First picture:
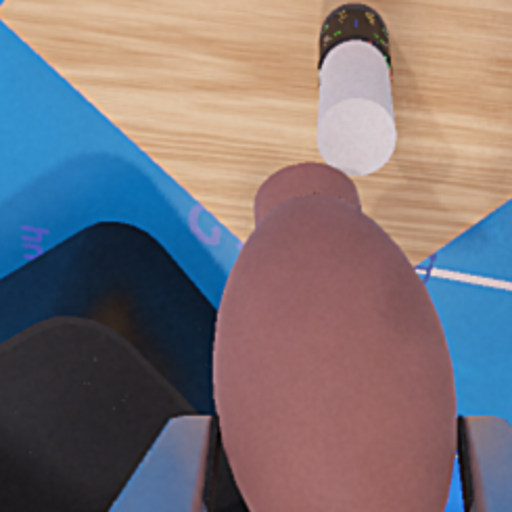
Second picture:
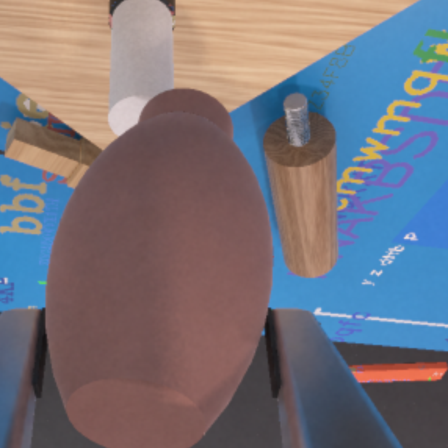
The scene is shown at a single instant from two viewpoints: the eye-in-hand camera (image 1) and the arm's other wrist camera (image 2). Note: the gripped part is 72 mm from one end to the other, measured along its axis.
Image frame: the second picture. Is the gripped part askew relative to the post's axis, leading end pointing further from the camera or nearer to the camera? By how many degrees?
13° further
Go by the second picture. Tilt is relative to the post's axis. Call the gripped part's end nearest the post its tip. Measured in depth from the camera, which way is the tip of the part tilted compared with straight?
Away from the camera
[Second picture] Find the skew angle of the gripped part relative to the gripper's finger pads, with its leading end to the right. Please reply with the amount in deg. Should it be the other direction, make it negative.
7
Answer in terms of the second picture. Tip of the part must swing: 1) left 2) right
1
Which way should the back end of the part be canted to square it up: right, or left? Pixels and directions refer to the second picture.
It should be canted right.
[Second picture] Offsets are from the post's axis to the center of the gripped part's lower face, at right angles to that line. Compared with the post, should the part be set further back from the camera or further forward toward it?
Further back
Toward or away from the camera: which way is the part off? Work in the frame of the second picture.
Toward the camera
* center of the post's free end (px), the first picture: [356, 138]
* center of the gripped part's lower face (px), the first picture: [306, 205]
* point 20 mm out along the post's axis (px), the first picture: [357, 186]
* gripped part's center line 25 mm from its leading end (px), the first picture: [321, 303]
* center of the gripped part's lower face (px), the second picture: [185, 130]
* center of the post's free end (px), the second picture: [141, 120]
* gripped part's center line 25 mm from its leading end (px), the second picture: [172, 206]
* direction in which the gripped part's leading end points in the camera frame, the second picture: [0.13, -0.74, 0.66]
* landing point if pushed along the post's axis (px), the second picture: [184, 92]
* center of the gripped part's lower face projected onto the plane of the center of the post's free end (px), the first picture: [308, 179]
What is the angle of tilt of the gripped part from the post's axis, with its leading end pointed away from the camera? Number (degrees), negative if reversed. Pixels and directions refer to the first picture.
-13
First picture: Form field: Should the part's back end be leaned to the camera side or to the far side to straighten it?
The back end should be leaned 13° to the camera side.
